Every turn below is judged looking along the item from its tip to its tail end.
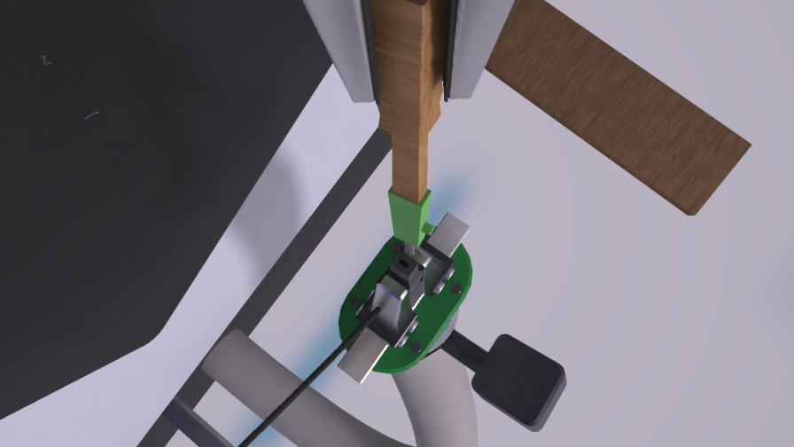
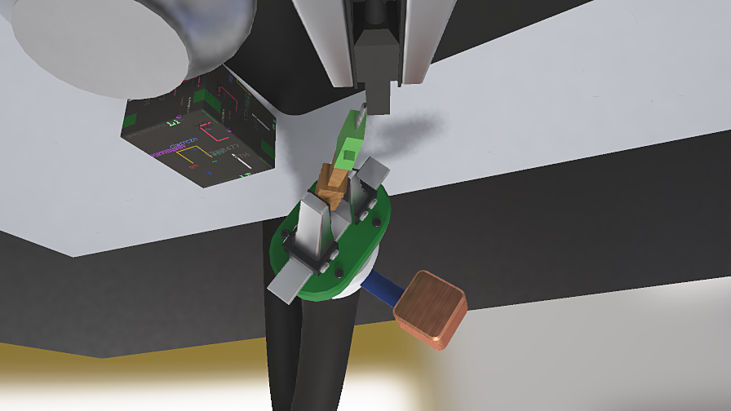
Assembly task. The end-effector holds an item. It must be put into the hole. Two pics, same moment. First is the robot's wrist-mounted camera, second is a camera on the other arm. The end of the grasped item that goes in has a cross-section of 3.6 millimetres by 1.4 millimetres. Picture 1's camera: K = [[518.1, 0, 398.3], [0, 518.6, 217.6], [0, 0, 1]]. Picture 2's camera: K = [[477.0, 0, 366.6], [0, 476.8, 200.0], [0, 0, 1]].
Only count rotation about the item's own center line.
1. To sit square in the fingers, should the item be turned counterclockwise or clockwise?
clockwise

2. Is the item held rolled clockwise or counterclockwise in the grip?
counterclockwise

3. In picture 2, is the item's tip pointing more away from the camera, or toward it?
toward
